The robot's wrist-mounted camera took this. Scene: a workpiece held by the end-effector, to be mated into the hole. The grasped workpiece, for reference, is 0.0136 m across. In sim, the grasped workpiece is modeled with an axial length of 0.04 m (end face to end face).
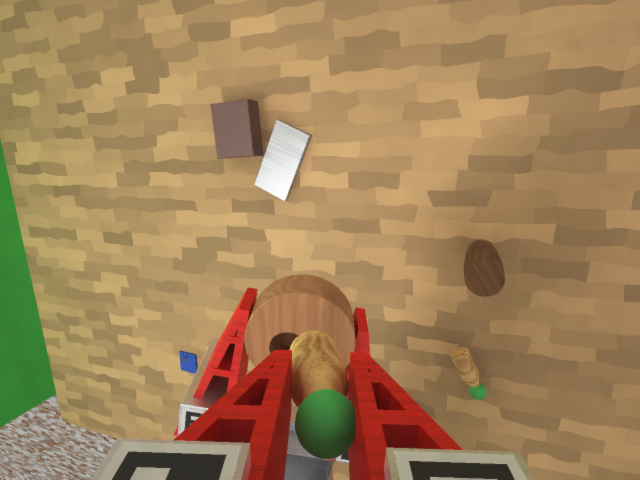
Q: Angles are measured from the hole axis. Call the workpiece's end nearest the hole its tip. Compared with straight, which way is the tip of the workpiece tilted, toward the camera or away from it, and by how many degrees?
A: Away from the camera, 13°

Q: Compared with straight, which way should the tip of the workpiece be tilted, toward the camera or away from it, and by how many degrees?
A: Toward the camera, 13°

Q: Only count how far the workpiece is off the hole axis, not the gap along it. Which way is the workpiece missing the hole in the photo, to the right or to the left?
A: It's missing it to the right.

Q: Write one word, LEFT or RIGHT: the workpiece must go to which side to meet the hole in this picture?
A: LEFT

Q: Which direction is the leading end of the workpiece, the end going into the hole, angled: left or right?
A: left

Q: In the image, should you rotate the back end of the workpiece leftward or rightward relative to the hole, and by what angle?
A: Leftward, 5°

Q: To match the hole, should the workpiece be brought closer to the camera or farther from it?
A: Farther
